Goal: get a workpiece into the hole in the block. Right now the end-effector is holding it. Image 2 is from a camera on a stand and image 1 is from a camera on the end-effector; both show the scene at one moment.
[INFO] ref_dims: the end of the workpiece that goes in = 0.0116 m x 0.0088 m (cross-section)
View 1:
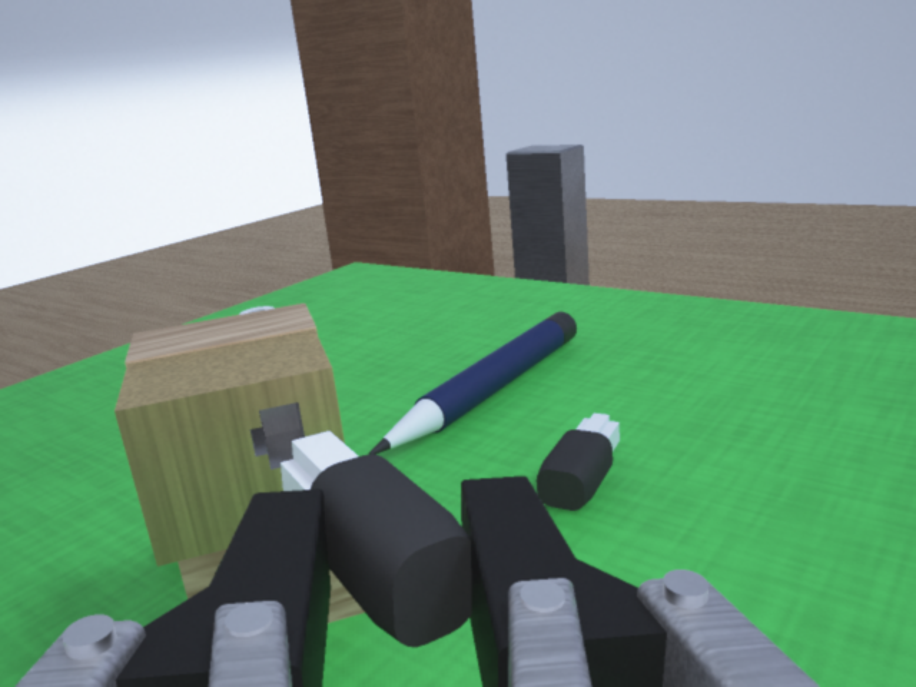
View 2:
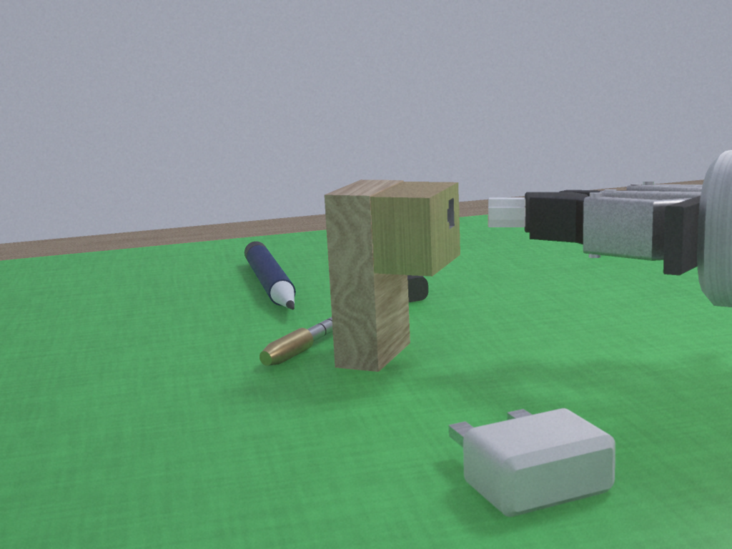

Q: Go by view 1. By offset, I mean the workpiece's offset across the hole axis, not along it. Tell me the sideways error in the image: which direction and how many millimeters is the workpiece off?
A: Right, 3 mm

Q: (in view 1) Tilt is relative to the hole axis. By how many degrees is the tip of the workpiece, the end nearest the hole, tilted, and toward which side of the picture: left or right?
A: 15° to the left

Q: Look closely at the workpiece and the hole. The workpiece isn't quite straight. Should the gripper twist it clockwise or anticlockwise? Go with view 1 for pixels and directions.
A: anticlockwise

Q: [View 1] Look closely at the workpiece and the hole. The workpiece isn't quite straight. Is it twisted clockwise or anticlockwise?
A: clockwise

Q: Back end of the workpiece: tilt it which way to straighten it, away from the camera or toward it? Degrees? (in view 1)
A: Toward the camera, 3°

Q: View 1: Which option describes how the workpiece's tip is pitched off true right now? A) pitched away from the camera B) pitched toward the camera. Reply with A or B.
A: B
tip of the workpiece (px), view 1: (312, 466)
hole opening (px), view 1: (284, 436)
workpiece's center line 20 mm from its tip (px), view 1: (366, 520)
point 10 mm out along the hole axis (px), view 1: (290, 459)
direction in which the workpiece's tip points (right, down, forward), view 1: [-0.54, -0.26, 0.80]
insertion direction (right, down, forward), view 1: [-0.30, -0.30, 0.91]
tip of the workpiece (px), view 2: (488, 212)
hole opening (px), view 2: (451, 213)
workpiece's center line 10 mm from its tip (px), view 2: (512, 212)
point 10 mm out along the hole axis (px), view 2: (474, 213)
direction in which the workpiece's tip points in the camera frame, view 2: [-0.99, -0.01, 0.13]
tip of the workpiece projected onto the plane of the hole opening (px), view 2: (453, 211)
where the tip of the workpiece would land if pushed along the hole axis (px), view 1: (302, 431)

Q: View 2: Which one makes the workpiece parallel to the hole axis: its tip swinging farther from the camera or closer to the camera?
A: farther

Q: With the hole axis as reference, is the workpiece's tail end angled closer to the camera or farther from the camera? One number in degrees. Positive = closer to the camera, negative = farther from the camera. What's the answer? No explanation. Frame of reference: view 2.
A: -15
